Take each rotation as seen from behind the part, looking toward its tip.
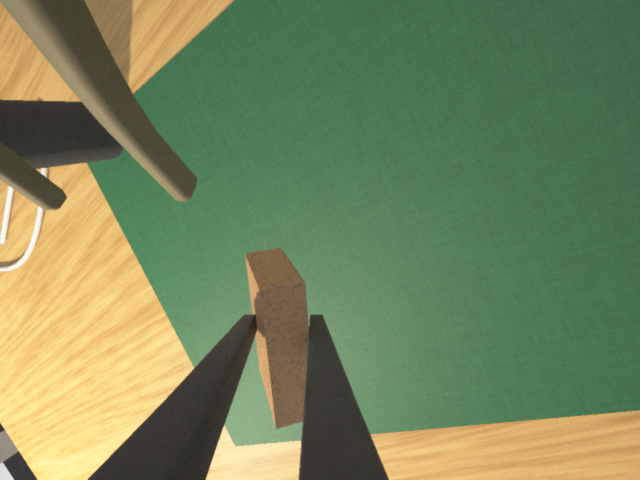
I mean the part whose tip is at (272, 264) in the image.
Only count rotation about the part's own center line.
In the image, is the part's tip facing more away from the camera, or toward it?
toward

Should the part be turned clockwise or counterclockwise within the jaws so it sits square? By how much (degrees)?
18 deg counterclockwise
